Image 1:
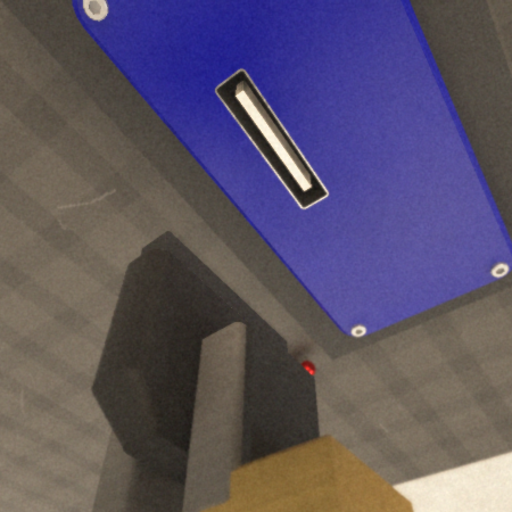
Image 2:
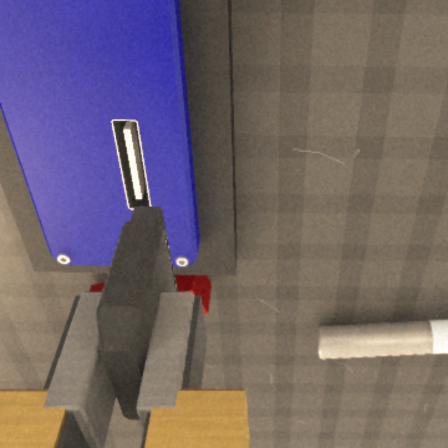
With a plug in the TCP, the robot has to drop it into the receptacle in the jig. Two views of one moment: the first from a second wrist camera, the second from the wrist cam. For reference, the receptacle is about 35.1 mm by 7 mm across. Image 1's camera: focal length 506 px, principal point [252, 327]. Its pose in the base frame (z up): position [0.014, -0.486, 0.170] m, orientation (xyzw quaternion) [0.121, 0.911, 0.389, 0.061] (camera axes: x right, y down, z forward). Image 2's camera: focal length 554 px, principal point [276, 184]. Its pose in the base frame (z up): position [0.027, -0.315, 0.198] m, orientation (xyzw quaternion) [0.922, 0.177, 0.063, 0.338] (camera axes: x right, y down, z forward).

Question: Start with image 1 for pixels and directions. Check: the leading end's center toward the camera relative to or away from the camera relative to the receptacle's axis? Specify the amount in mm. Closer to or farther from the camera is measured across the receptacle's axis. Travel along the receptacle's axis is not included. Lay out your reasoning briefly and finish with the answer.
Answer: Image 1: leading end at [221, 299], receptacle at [276, 146]
Image 2: leading end at [158, 255], receptacle at [132, 167]
Let g be the gap along the axis, d the offset away from image 1's camera, and s the offset to the right in image 1
s ≈ -10.2 mm
In image 1 it looks 26.6 mm out along the axis: 0.45 g + 0.89 d + 0.08 s = 26.6
In image 2 it looks 19.7 mm out along the axis: 0.65 g - 0.73 d - 0.21 s = 19.7
Solving: g = 39.3 mm, d = 10.9 mm
=> away, 10.9 mm
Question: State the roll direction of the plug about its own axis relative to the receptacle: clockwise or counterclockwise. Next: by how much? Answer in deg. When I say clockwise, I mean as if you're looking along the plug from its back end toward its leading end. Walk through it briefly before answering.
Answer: Across its leading end, its midline runs from [208, 306] to [234, 291]
Matched to the receptacle, that would run from [207, 306] to [235, 291]
So it's rolled about 2° counterclockwise
=> counterclockwise, 2°
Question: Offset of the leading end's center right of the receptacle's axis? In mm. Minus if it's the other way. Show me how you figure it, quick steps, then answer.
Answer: Leading end at [221, 299], receptacle at [276, 146]
Gap along the axis ≈ 39.1 mm
Pushed straight in, it lands at [230, 188]
Its miss has a component of 43.8 px left
Scale that way ≈ 4.28 px/mm
Offset = 43.8 / 4.28 = 10.2 mm
=> -10.2
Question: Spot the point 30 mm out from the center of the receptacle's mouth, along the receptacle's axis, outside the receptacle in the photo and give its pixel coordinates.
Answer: [278, 223]
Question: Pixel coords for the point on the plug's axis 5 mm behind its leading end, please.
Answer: [219, 317]
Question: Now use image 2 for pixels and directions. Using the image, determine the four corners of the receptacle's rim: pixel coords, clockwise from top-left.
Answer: [112, 120], [136, 121], [150, 208], [129, 208]
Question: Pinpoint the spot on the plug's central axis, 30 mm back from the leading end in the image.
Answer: [135, 359]
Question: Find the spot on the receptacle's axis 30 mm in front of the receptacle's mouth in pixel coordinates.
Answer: [110, 236]
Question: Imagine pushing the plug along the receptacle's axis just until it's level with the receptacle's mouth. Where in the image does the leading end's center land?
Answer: [179, 162]
